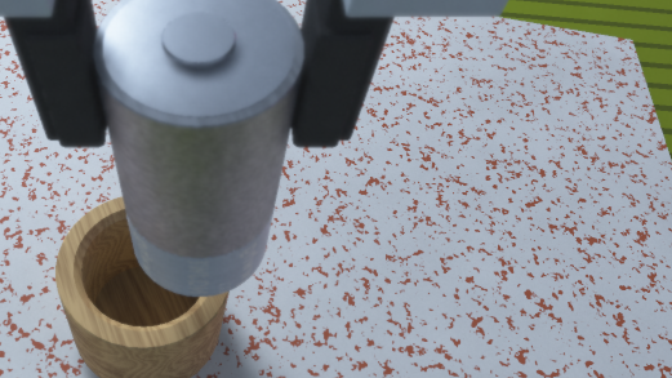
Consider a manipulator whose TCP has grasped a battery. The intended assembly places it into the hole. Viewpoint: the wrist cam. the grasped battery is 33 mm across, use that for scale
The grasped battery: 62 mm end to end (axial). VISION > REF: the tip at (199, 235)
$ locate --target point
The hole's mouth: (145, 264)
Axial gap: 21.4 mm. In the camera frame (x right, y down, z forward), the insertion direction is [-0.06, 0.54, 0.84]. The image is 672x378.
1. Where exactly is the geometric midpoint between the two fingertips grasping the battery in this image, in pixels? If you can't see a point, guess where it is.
(199, 120)
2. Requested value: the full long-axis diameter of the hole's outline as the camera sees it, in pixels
127 px
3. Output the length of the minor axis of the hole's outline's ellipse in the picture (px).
111 px
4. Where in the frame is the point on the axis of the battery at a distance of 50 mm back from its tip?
(199, 92)
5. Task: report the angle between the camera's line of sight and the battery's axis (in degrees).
29 degrees
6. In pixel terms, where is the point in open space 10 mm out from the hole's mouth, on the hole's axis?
(144, 246)
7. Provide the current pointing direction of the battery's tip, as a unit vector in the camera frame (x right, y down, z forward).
[0.00, 0.51, 0.86]
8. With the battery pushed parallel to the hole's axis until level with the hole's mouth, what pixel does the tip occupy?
(195, 275)
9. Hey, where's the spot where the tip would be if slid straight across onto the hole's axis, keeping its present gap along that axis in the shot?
(143, 222)
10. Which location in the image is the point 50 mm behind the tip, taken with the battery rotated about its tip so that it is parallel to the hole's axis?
(216, 84)
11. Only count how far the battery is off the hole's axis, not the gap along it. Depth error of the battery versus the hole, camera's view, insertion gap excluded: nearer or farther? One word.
nearer
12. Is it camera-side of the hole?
Yes.
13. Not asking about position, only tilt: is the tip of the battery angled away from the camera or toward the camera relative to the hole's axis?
away
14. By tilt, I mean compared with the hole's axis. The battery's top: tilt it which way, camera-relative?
Away from the camera.
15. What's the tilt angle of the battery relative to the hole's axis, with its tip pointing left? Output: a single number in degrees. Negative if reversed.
-3
